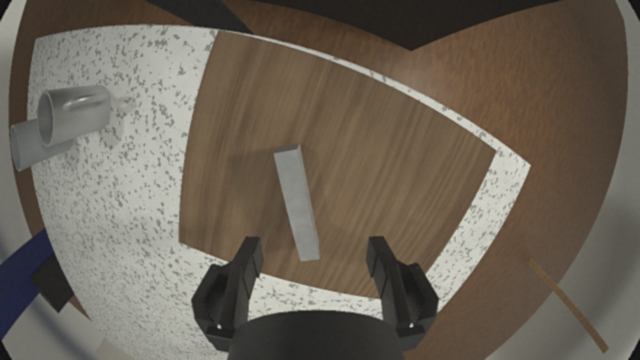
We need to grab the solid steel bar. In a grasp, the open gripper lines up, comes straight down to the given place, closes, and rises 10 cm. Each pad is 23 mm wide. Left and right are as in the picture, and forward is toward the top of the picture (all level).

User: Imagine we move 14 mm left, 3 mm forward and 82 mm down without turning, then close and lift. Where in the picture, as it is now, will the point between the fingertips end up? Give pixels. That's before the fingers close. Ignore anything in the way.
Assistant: (301, 200)

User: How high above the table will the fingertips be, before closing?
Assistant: 7 mm

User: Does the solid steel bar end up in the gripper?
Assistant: Yes.

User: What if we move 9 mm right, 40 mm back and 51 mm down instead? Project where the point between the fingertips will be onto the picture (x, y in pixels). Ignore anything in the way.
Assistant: (323, 250)

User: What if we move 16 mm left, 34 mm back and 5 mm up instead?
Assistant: (296, 284)

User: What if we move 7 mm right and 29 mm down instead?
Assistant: (322, 229)

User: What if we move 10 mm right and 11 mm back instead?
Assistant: (327, 260)
